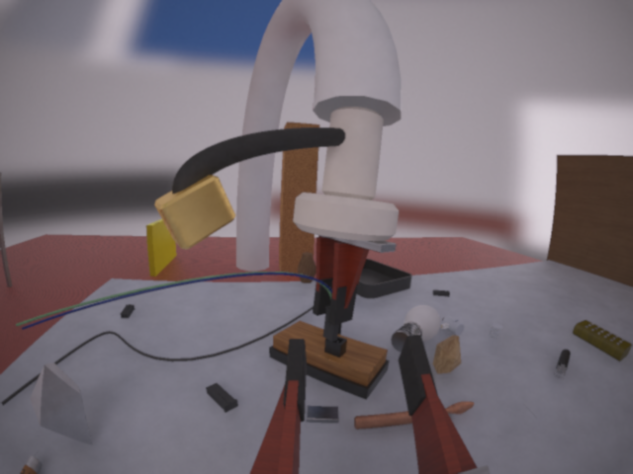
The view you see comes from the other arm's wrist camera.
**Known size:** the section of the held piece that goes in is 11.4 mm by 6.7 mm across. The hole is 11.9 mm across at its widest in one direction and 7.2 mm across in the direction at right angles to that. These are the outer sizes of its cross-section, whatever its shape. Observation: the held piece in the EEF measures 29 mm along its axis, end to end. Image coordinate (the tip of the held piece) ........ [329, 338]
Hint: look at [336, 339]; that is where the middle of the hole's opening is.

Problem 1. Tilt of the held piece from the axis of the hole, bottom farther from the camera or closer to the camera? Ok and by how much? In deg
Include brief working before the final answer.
If it were straight, the held piece would be seen about 59° from end-on
It's seen about 64° from end-on
Its top leans 64 - 59 = 5° farther from the camera, so its bottom points closer to the camera
So: 5° closer
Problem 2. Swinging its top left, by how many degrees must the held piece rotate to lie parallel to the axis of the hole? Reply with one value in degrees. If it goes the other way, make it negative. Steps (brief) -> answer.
Bottom at [329, 338]
10 mm back along its center line: [331, 328]
If it were straight, that would be at [330, 328]
The difference has a component of 0.6 px right
At about 1.17 px/mm, that's 0.6 / 1.17 = 0.5 mm
Its top leans asin(0.5 / 10) = 3° that way, so its bottom points left
So: 3
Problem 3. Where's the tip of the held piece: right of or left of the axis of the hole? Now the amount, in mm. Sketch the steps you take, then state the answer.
Bottom at [329, 338], hole at [336, 339]
Gap along the axis ≈ 0.6 mm
Pushed straight in, it lands at [329, 339]
Its miss has a component of 6.4 px left
Scale that way ≈ 1.15 px/mm
Offset = 6.4 / 1.15 = 5.6 mm
So: 5.6 mm left
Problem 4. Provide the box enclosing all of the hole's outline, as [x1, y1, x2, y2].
[328, 335, 344, 343]
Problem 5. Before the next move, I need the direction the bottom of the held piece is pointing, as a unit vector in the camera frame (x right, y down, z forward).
[-0.11, 0.99, 0.07]
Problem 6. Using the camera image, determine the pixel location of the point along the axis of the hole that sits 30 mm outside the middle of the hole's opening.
[338, 308]
